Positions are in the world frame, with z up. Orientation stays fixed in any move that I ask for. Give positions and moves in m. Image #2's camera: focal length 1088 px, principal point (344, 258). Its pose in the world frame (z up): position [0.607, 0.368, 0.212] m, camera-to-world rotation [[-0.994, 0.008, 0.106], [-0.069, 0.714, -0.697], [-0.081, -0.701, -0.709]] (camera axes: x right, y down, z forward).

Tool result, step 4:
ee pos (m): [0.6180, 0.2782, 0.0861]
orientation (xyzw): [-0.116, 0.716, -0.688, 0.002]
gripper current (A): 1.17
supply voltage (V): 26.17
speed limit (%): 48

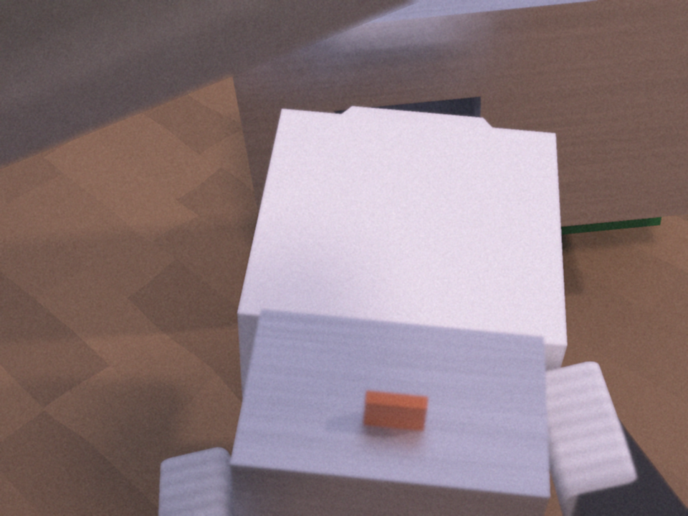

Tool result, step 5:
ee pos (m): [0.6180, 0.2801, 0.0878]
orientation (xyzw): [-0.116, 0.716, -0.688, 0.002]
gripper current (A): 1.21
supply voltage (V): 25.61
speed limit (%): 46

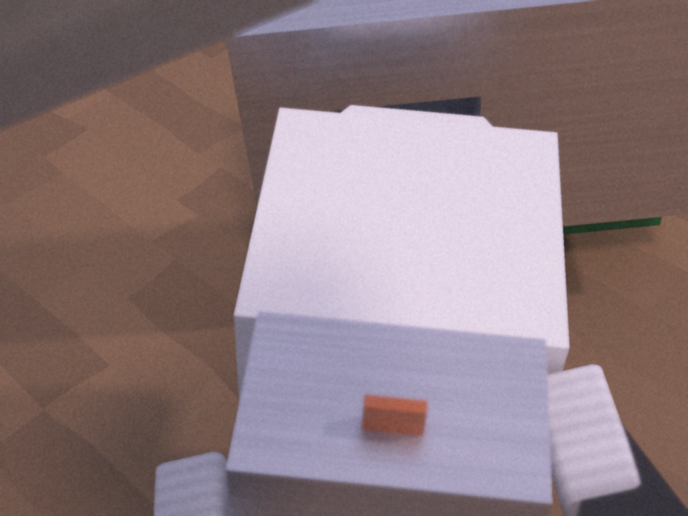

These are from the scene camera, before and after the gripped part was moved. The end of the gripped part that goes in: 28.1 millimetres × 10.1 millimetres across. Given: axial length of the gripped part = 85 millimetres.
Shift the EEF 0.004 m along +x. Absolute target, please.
[0.6220, 0.2801, 0.0878]
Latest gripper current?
1.21 A
